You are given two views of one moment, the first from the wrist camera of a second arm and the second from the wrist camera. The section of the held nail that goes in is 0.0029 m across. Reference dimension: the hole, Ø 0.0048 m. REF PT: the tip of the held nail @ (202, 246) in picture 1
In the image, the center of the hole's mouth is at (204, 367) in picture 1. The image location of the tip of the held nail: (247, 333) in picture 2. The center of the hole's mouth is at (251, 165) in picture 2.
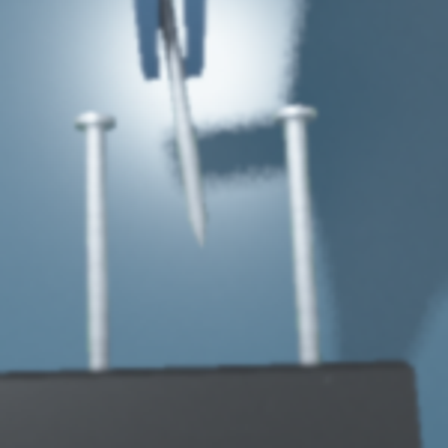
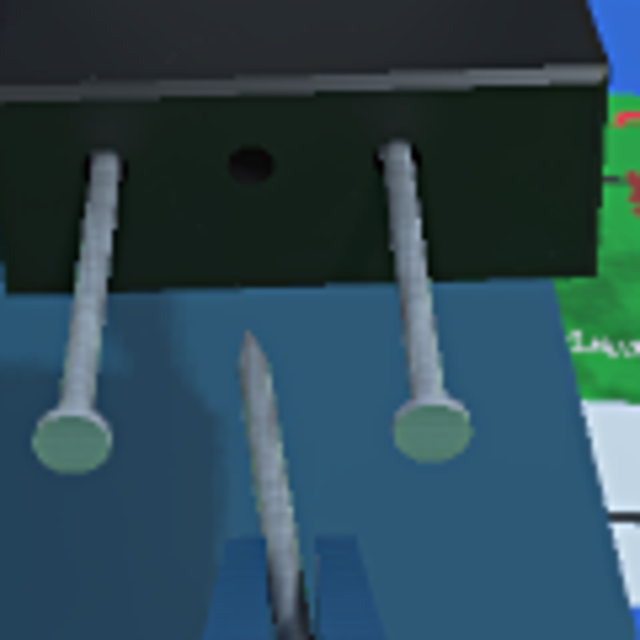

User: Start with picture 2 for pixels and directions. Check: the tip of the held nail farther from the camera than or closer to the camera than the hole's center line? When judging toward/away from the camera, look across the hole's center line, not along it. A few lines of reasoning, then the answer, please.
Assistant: Picture 2: tip at (247, 333), hole at (251, 165)
Picture 1: tip at (202, 246), hole at (204, 367)
Let g be the gap along the axis, d the offset away from picture 2's camera, and s the offset to the right in picture 2
s ≈ -0.3 mm
In picture 2 it looks 15.4 mm out along the axis: 0.6 g + 0.8 d = 15.4
In picture 1 it looks 17.8 mm out along the axis: 1.0 g - 0.03 d = 17.8
Solving: g = 18.0 mm, d = 5.8 mm
=> farther
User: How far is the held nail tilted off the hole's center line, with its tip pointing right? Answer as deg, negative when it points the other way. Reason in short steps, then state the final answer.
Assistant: Tip at (247, 333)
30 mm back along its center line: (288, 601)
If it were straight, that would be at (247, 604)
The difference has a component of 41.3 px right
At about 12.91 px/mm, that's 41.3 / 12.91 = 3.2 mm
Its tail end leans asin(3.2 / 30) = 6° that way, so its tip points left
=> -6
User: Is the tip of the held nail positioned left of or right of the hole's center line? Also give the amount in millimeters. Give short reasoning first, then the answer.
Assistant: Tip at (247, 333), hole at (251, 165)
Gap along the axis ≈ 18.0 mm
Pushed straight in, it lands at (247, 210)
Its miss has a component of 3.3 px left
Scale that way ≈ 9.8 px/mm
Offset = 3.3 / 9.8 = 0.3 mm
=> 0.3 mm left
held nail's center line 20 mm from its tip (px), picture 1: (183, 120)
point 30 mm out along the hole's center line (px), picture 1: (196, 160)
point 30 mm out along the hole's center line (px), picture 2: (251, 379)
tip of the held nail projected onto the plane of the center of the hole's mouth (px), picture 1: (207, 368)
